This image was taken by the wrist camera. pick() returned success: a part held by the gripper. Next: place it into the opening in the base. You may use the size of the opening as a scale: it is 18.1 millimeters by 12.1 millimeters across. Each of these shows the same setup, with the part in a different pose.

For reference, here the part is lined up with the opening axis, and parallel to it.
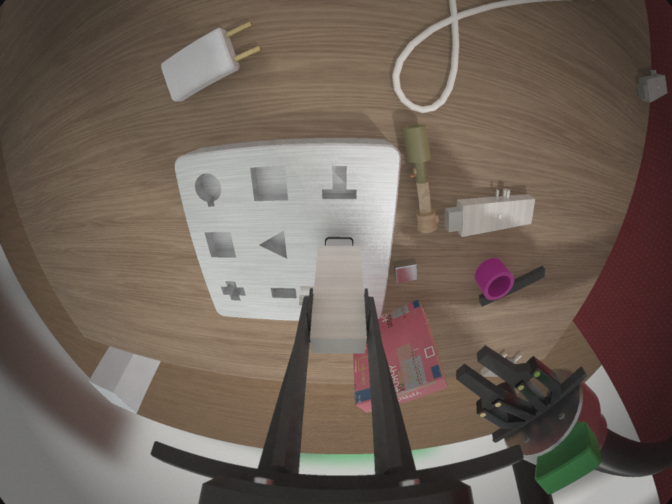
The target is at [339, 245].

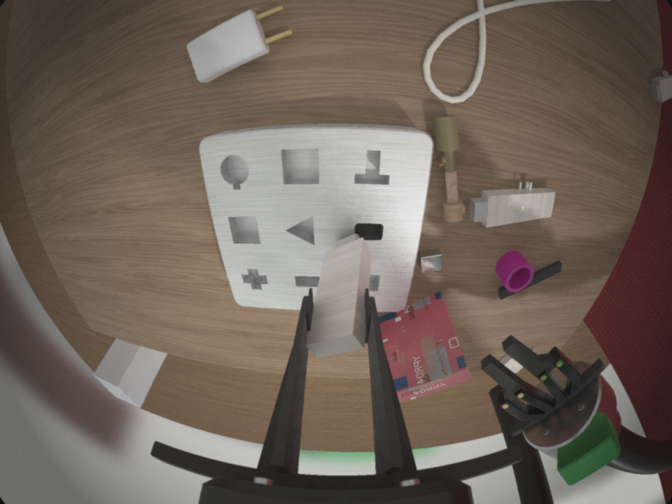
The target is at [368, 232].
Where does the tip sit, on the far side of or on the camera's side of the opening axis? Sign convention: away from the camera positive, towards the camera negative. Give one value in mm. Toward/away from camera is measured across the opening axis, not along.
6

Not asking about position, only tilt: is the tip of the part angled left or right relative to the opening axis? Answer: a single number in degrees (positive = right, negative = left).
5
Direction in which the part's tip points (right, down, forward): [0.12, -0.56, 0.82]

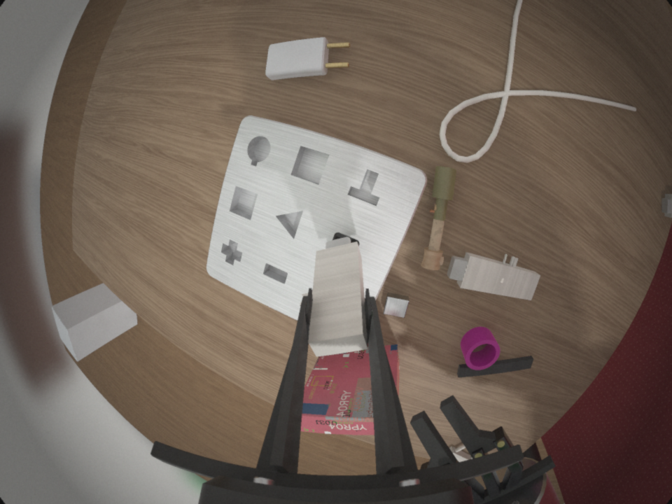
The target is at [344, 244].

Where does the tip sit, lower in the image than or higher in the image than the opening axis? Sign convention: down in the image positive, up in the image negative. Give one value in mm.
-1

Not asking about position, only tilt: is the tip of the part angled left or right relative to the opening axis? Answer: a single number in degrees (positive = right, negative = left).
-11
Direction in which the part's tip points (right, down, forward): [0.01, -0.53, 0.85]

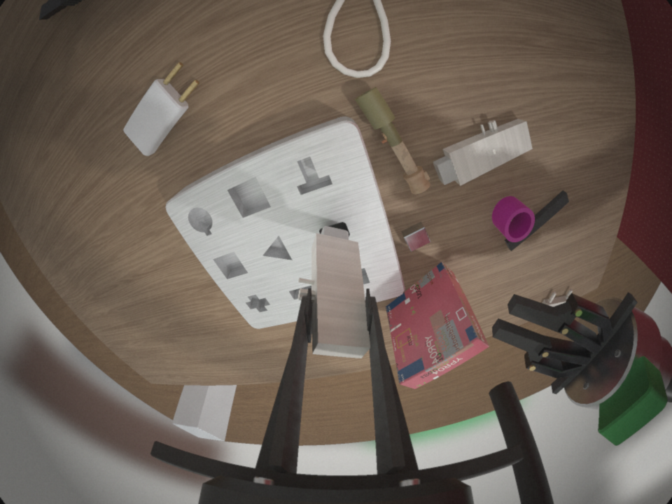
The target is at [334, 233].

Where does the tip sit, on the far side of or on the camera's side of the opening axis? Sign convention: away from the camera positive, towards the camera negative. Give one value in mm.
-2

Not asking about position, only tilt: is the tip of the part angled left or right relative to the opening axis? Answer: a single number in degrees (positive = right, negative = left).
-2
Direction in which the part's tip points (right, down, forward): [-0.04, -0.66, 0.75]

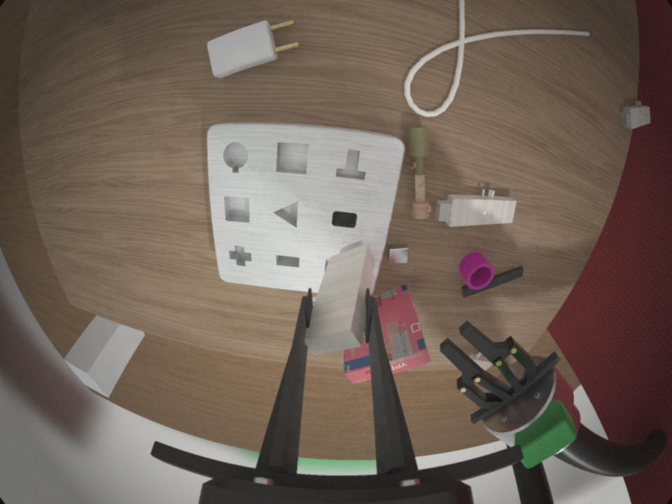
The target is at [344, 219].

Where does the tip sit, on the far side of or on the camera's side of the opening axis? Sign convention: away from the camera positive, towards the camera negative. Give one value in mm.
8

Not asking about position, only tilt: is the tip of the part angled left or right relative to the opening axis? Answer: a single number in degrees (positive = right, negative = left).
9
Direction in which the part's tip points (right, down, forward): [0.18, -0.48, 0.86]

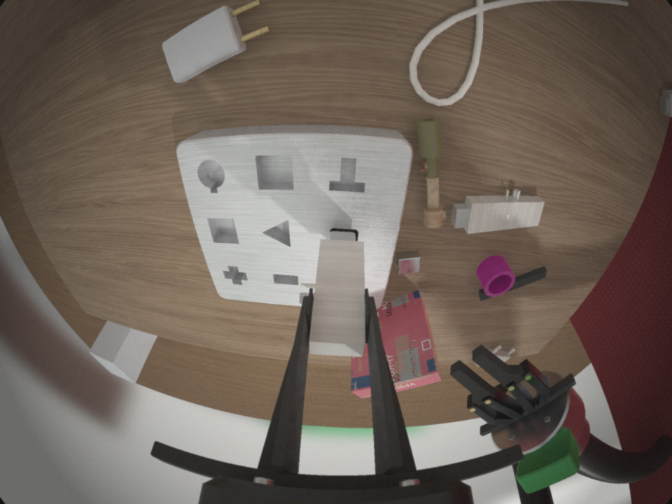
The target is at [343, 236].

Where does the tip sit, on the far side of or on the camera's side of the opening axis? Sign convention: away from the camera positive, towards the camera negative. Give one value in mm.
0

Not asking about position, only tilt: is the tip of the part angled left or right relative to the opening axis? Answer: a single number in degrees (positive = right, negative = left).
0
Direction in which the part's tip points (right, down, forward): [0.05, -0.62, 0.78]

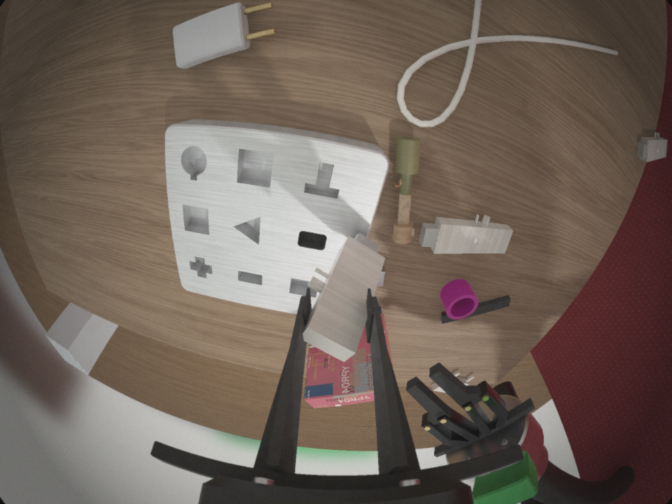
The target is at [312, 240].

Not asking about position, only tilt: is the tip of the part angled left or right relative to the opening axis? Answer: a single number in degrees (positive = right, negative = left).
16
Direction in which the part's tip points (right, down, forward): [0.28, -0.55, 0.79]

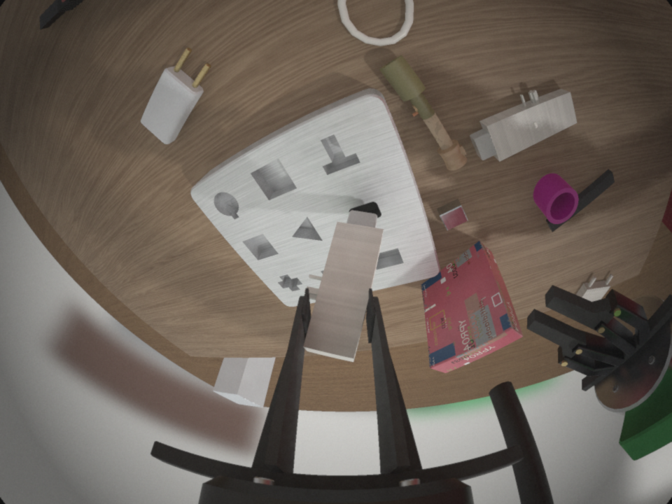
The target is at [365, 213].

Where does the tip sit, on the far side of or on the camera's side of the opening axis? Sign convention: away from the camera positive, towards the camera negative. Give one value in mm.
-2

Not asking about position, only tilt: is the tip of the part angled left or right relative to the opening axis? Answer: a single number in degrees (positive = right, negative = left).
8
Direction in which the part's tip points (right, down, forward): [0.24, -0.83, 0.51]
